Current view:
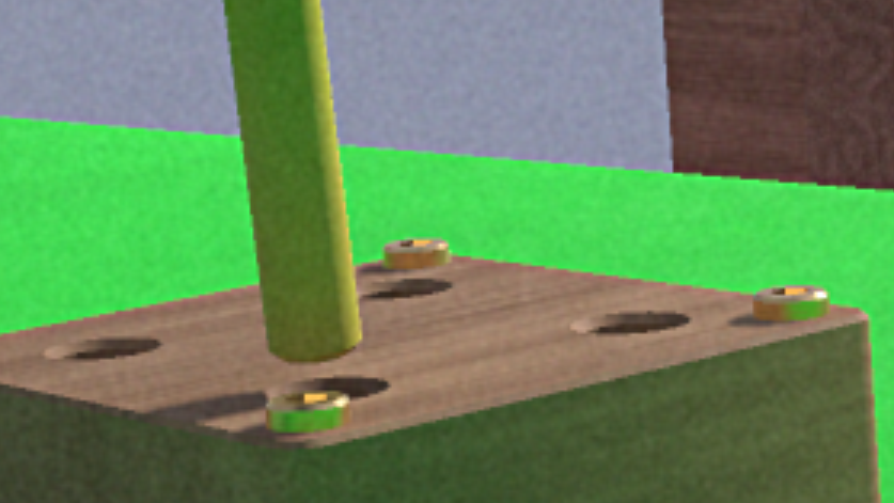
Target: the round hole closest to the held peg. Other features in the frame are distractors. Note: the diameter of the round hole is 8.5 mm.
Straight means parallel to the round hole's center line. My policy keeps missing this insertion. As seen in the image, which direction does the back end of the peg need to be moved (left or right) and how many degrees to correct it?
Right, 3.0 degrees
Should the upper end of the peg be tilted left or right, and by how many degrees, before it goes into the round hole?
Right, 3.0 degrees
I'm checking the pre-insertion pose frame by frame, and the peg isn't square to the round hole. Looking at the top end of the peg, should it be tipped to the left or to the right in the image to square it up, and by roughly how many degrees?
To the right, about 3.0°
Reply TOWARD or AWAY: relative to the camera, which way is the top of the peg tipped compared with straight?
TOWARD
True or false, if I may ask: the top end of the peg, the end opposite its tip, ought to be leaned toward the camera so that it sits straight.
False
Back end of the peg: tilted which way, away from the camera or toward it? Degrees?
Toward the camera, 7.8°
